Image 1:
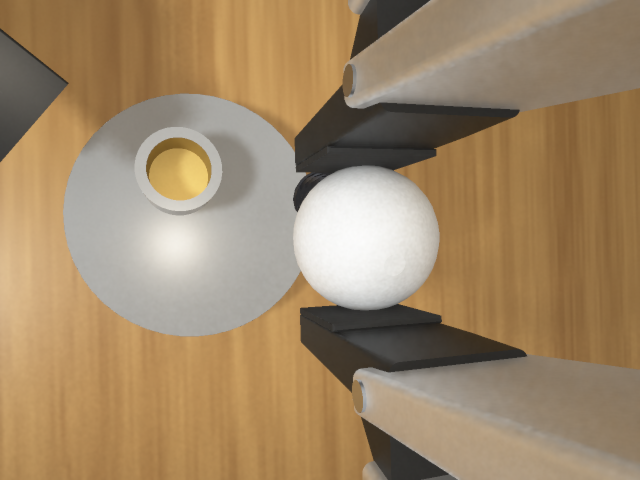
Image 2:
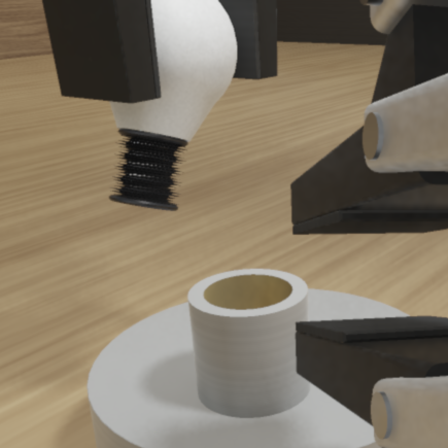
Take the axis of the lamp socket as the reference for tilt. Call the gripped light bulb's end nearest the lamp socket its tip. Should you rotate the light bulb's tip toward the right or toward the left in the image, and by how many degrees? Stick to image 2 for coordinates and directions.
Toward the right, 14.1°

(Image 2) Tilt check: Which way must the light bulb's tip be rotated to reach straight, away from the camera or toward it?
The tip must be rotated 14.1° away from the camera.

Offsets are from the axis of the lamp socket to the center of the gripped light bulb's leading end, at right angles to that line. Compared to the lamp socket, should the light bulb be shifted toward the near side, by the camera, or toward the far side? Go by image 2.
Toward the near side, 34.9 mm.

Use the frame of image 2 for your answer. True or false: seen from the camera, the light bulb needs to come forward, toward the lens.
True

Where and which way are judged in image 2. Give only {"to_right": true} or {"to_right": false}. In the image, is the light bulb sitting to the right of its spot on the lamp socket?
{"to_right": false}
